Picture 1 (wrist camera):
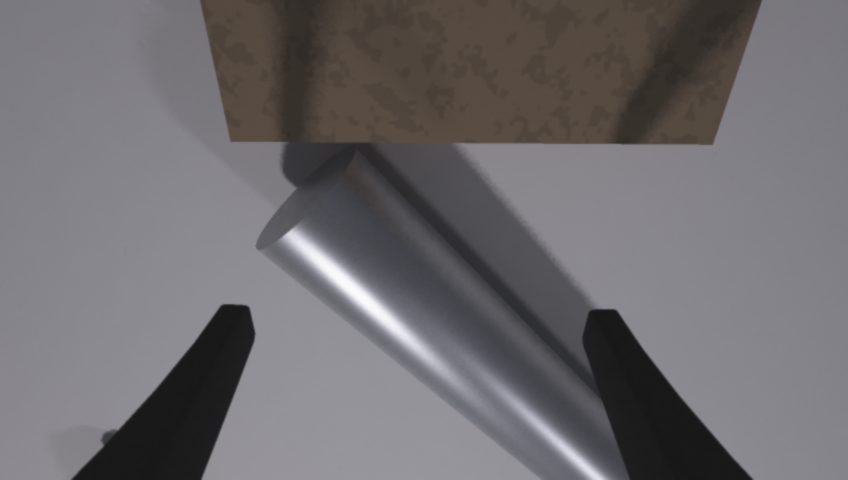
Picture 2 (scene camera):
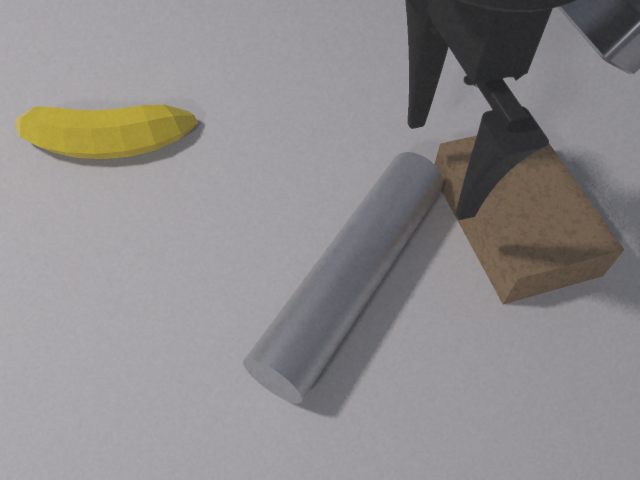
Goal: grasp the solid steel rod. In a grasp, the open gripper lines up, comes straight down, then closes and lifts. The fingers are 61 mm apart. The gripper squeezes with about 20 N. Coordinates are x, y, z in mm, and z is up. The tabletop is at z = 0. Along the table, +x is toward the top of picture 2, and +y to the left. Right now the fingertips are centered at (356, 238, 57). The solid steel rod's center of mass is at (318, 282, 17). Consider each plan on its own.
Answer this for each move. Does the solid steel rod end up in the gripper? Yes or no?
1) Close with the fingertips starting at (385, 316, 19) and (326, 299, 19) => No
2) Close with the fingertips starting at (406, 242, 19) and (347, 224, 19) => No
